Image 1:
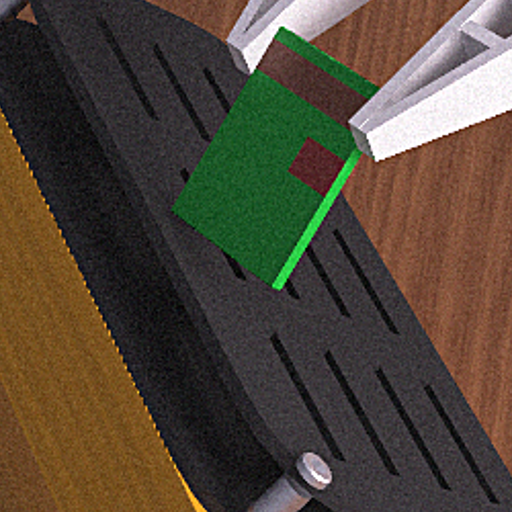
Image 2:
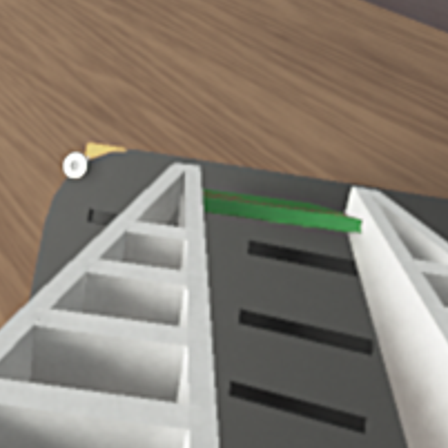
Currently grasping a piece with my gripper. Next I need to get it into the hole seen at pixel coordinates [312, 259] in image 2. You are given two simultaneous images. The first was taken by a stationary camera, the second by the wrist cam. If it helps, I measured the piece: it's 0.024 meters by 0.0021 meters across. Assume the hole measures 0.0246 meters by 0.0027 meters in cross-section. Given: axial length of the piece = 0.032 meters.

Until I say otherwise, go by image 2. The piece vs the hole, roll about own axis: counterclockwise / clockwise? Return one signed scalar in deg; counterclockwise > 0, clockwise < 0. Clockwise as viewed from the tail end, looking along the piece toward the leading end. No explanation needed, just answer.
2
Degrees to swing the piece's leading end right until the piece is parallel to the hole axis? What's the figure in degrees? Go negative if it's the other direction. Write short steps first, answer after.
Leading end at [247, 200]
30 mm back along its center line: [277, 214]
If it were straight, that would be at [210, 196]
The difference has a component of 64.6 px right
At about 6.63 px/mm, that's 64.6 / 6.63 = 9.7 mm
Its tail end leans asin(9.7 / 30) = 19° that way, so its leading end points left
=> 19
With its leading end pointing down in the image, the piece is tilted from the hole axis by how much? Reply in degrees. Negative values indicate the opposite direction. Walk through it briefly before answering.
Leading end at [247, 200]
30 mm back along its center line: [277, 214]
If it were straight, that would be at [210, 196]
The difference has a component of 17.9 px down in the image
At about 6.91 px/mm, that's 17.9 / 6.91 = 2.6 mm
Its tail end leans asin(2.6 / 30) = 5° that way, so its leading end points up in the image
=> -5
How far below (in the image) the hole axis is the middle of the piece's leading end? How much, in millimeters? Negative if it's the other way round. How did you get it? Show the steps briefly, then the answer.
Leading end at [247, 200], hole at [312, 259]
Gap along the axis ≈ 4.1 mm
Pushed straight in, it lands at [251, 200]
Its miss has a component of 58.6 px up in the image
Scale that way ≈ 5.36 px/mm
Offset = 58.6 / 5.36 = 10.9 mm
=> -10.9
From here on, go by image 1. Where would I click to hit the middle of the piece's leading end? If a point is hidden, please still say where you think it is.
[223, 250]
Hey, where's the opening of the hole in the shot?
[210, 220]
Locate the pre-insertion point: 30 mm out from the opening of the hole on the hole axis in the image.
[343, 86]
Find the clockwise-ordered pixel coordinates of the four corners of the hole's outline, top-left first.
[173, 162], [185, 166], [248, 281], [236, 277]
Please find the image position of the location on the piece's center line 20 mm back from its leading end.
[294, 132]
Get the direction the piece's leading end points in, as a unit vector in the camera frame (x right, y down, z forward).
[-0.51, 0.86, 0.05]
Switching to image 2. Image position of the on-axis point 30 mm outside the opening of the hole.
[292, 272]
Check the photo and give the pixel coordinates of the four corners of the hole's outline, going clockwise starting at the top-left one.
[249, 239], [381, 265], [379, 281], [247, 254]
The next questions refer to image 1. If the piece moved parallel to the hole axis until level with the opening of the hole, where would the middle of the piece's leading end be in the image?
[205, 269]
